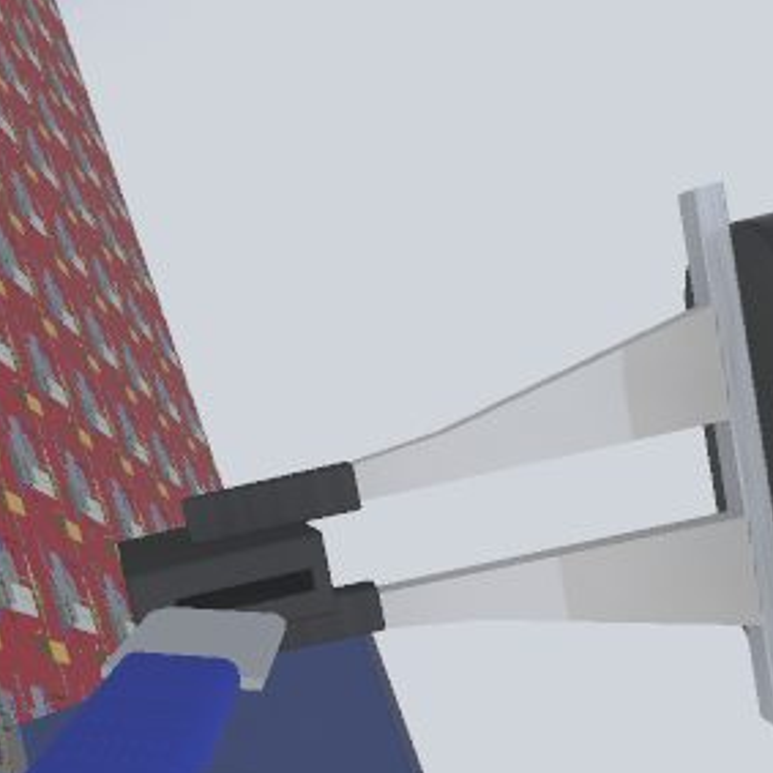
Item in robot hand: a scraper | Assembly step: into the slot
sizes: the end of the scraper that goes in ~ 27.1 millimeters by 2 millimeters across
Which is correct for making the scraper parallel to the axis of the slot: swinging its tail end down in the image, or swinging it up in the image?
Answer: Up
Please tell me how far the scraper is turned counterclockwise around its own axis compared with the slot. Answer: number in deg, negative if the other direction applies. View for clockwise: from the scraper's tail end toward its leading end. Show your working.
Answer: Across its leading end, its midline runs from (170, 609) to (275, 616)
Matched to the slot, that would run from (171, 622) to (274, 602)
So it's rolled about 14° clockwise
Final answer: -14
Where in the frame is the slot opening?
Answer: (245, 595)
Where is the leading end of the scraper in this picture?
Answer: (222, 612)
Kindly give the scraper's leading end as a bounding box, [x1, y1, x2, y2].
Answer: [170, 607, 275, 618]
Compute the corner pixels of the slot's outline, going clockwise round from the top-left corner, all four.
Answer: (175, 600), (311, 568), (315, 590), (180, 621)
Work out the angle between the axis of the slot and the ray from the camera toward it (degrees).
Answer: 11
